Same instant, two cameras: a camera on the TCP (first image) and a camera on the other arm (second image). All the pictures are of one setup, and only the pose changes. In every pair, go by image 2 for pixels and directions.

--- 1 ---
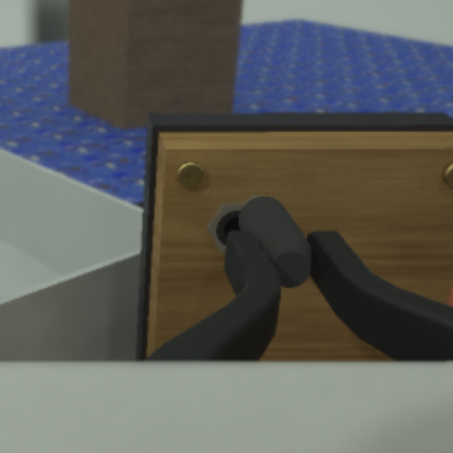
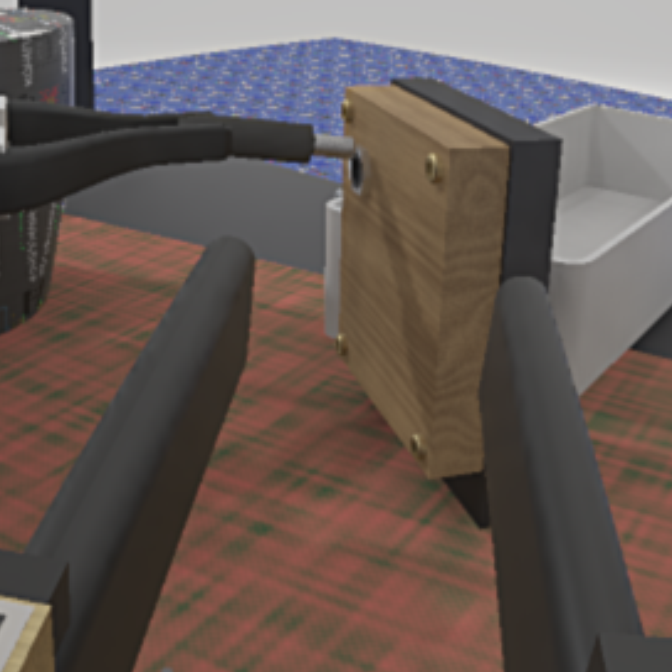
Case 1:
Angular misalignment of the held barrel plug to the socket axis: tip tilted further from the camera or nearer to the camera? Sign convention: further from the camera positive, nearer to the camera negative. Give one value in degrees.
-4
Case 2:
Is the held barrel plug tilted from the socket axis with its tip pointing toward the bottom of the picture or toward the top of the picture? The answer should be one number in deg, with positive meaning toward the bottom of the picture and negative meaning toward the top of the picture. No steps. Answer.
+9
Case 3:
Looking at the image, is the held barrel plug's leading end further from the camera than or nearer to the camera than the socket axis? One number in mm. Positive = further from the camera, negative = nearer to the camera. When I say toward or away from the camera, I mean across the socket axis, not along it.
-5
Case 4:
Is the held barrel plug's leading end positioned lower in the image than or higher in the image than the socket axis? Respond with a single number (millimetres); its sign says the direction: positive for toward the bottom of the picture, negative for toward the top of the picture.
-5
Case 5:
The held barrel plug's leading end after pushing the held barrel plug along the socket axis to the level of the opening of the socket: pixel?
(361, 148)
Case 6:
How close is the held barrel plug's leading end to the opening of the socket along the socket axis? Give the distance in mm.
2 mm

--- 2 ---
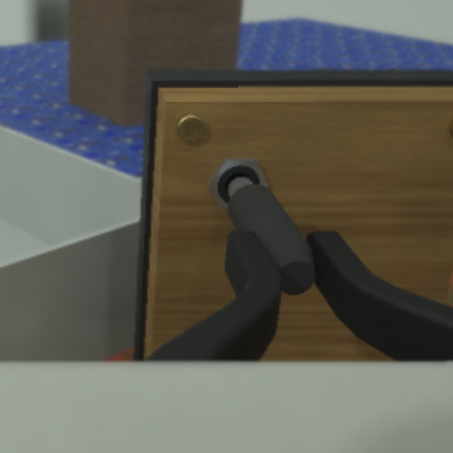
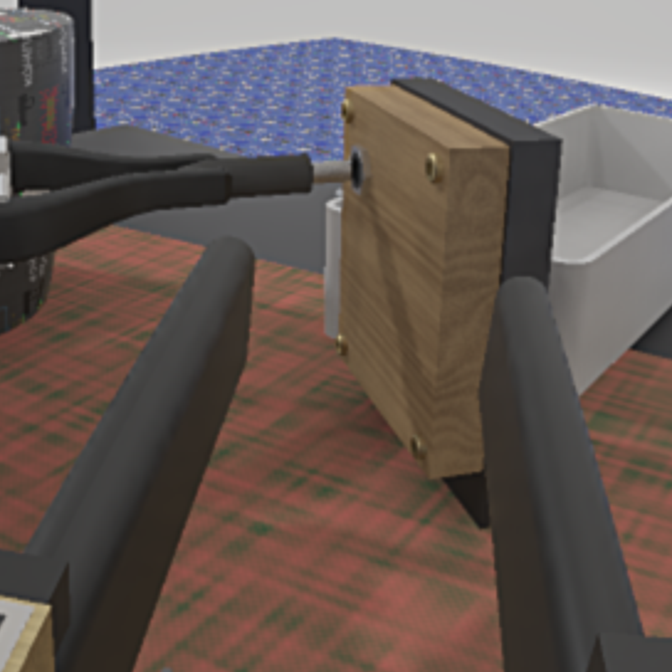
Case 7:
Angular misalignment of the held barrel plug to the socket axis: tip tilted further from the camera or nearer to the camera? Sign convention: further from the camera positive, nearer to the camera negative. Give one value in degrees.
0
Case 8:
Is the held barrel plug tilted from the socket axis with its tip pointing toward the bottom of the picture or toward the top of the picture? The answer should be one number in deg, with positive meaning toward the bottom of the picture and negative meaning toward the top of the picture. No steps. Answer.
0
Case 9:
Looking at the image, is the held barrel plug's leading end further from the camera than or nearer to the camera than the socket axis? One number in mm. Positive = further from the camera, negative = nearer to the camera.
0
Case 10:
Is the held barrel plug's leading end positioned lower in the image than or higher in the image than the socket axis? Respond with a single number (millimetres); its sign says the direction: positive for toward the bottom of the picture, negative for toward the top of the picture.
0
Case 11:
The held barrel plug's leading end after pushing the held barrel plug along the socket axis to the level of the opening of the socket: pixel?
(356, 170)
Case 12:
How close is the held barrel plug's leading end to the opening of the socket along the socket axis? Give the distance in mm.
1 mm

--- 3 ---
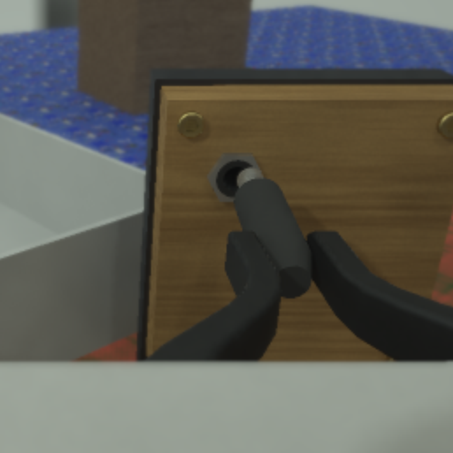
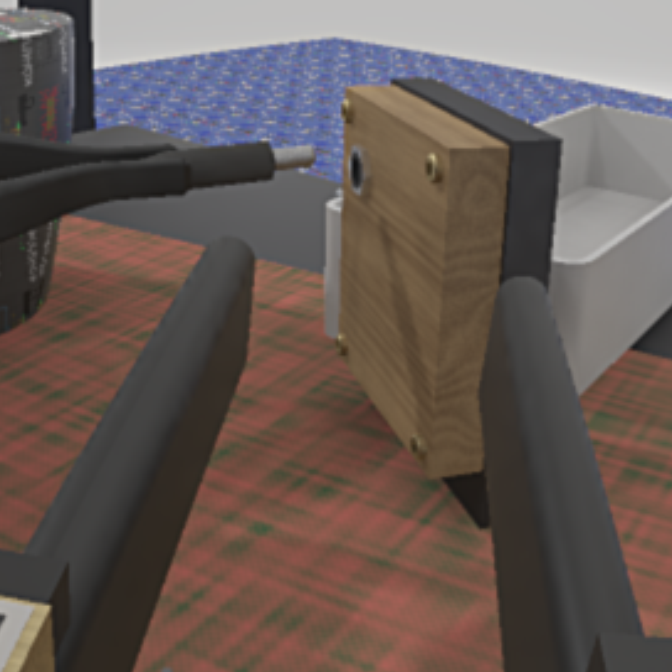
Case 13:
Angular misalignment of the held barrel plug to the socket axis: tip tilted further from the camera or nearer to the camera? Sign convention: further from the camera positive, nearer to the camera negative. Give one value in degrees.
-3
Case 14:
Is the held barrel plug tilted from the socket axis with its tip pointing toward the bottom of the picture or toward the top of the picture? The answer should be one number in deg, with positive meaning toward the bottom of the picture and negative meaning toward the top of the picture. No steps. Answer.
-2
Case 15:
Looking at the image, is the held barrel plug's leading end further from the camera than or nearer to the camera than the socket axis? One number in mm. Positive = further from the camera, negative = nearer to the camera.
-1
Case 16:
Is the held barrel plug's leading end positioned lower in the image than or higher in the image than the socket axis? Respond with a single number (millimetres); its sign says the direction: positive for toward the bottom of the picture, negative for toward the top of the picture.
-4
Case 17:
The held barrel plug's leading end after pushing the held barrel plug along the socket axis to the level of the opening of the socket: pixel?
(357, 153)
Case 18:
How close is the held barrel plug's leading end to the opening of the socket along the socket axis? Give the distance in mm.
11 mm

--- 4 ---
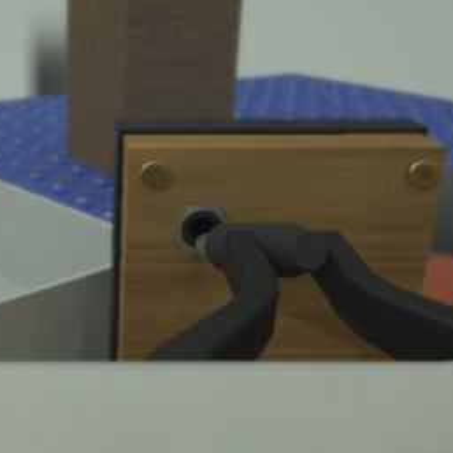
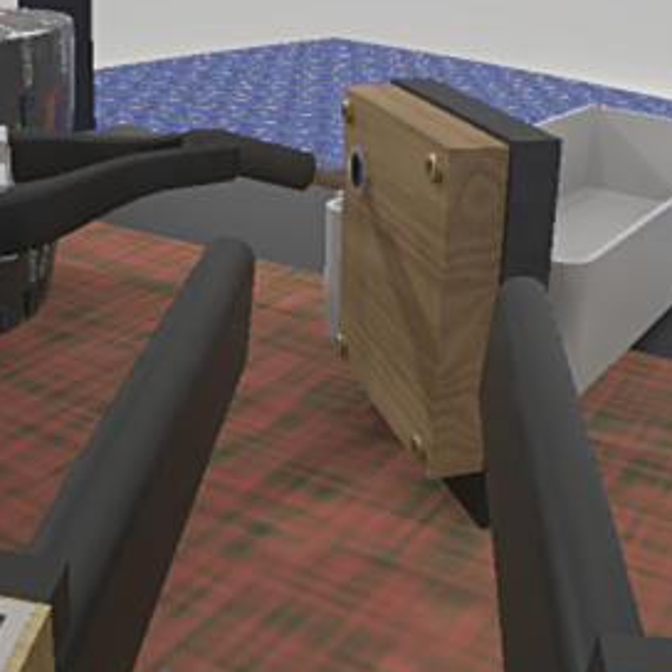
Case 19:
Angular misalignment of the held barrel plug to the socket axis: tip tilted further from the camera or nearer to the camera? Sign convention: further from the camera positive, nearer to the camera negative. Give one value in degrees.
+18
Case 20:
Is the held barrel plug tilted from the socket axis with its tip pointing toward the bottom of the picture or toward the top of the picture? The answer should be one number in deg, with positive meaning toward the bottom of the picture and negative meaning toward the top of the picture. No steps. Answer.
+15
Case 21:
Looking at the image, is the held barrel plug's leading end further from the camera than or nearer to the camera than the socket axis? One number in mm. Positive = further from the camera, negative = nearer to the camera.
0
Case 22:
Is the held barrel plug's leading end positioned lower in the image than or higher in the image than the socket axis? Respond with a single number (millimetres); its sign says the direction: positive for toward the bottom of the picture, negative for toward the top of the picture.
+2
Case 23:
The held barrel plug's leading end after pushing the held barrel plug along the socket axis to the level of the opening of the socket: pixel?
(356, 180)
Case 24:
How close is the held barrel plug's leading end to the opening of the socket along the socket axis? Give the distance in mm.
4 mm

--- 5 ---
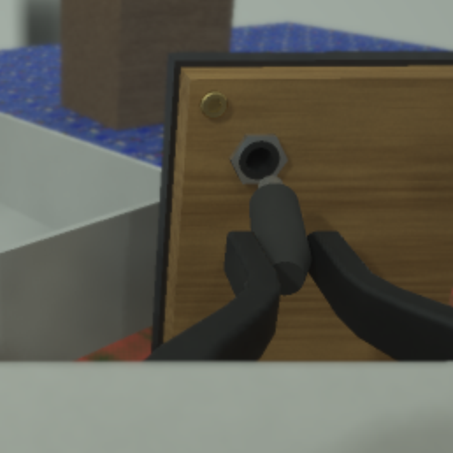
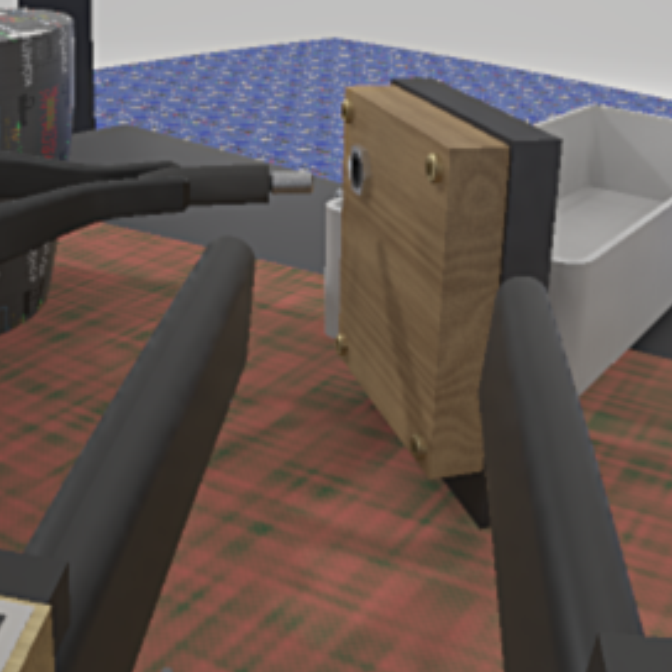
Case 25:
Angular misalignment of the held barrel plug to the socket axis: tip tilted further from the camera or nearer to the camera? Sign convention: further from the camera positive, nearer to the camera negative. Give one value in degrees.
-12
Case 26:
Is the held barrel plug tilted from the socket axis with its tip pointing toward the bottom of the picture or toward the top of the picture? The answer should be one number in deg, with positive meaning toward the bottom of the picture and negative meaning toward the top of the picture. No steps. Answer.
+2
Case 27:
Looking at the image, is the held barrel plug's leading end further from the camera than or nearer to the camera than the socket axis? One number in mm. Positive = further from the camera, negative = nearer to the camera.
+1
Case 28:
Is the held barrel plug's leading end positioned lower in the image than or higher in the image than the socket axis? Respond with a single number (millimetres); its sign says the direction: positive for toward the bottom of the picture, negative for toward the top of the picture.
+2
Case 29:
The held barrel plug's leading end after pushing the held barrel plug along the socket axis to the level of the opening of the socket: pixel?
(355, 179)
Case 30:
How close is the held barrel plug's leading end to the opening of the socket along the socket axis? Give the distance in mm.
11 mm

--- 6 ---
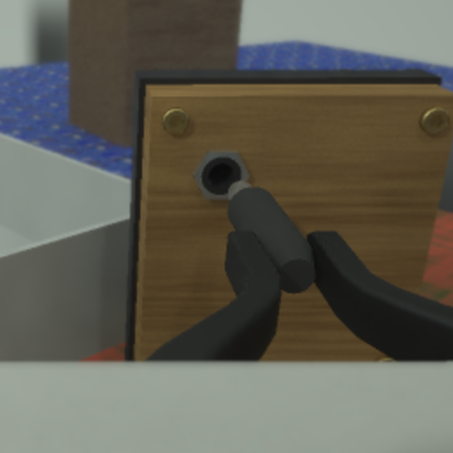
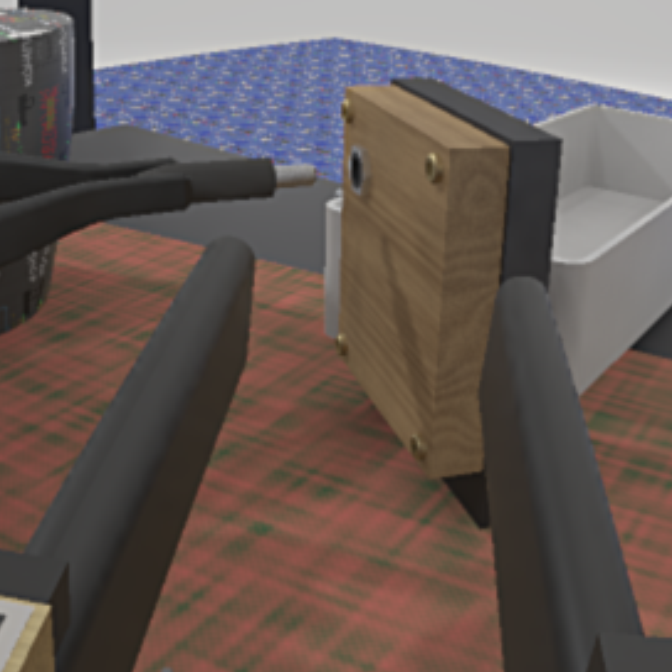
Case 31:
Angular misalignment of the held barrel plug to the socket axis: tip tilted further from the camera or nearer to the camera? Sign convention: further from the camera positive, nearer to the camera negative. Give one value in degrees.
0
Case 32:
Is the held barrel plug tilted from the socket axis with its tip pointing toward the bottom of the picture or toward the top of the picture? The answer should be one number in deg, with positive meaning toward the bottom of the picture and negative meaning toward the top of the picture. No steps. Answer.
0
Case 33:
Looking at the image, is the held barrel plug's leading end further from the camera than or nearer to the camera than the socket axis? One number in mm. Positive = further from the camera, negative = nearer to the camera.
-2
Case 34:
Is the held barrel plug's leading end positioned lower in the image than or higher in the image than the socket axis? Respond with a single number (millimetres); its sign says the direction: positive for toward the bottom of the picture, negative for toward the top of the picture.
0
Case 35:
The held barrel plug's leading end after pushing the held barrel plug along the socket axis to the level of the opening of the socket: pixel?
(358, 172)
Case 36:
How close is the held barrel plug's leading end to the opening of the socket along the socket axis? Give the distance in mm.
11 mm
